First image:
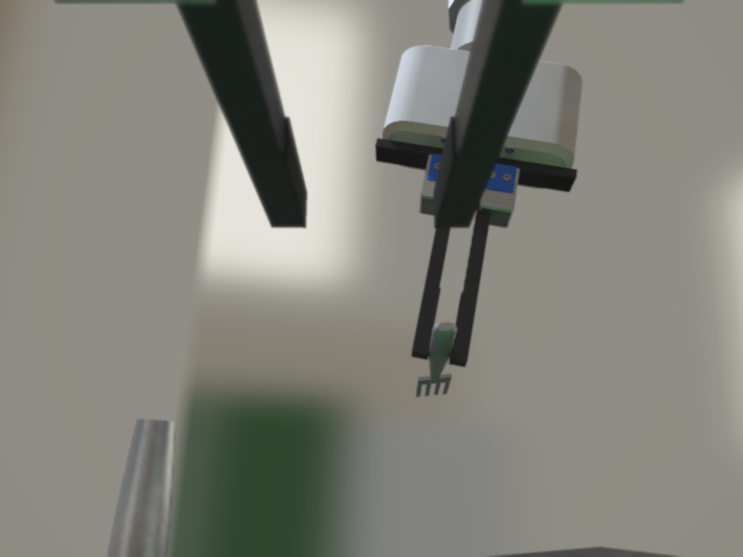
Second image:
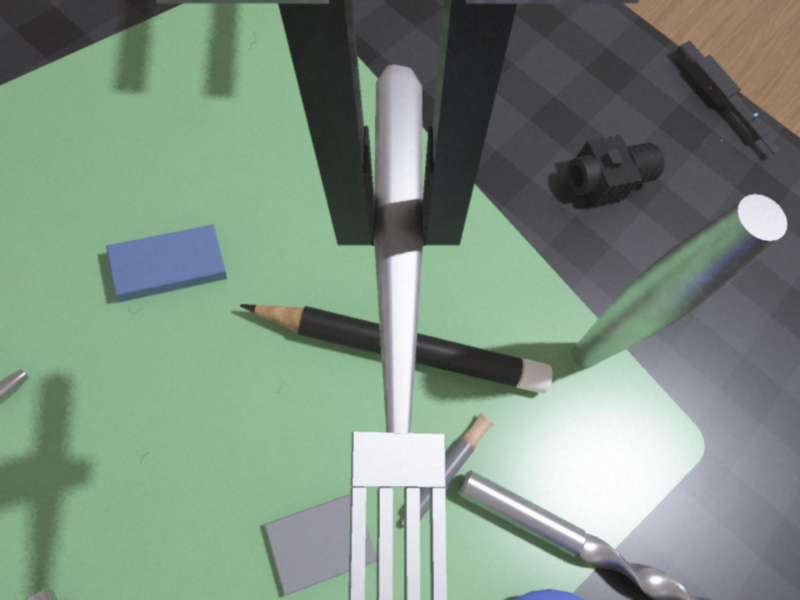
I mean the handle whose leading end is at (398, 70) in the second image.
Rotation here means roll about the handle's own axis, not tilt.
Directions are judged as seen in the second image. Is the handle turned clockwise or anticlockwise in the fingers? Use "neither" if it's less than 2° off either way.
clockwise
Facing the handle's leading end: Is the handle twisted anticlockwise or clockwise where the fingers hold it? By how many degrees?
anticlockwise, 17.7°
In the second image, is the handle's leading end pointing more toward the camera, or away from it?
away
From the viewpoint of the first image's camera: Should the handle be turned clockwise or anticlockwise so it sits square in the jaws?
clockwise
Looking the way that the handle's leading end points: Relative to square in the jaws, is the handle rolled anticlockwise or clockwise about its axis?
clockwise
